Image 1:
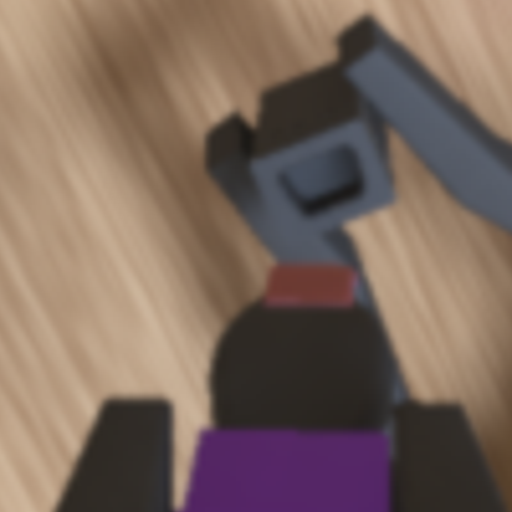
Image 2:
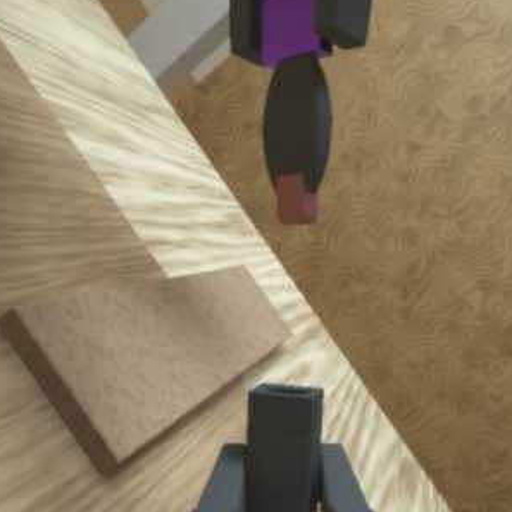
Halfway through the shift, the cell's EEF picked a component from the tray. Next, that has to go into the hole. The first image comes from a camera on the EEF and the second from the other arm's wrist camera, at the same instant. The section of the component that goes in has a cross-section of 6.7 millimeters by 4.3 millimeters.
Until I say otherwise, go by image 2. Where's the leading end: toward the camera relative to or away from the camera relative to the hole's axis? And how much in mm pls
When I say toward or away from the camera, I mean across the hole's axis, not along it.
away, 2.0 mm
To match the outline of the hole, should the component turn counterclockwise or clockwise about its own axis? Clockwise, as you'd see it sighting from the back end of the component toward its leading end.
counterclockwise
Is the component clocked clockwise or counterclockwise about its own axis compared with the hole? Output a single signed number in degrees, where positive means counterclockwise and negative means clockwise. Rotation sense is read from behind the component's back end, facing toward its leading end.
-23
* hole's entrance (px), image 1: [323, 183]
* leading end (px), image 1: [312, 284]
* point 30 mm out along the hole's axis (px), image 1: [324, 313]
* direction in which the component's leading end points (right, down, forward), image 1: [0.07, -0.28, 0.96]
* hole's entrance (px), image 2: [287, 389]
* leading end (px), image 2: [296, 224]
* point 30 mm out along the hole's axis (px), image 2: [294, 213]
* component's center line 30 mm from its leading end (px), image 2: [296, 43]
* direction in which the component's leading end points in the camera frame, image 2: [0.00, 1.00, 0.07]
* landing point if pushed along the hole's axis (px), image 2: [288, 387]
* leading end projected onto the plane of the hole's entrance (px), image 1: [313, 165]
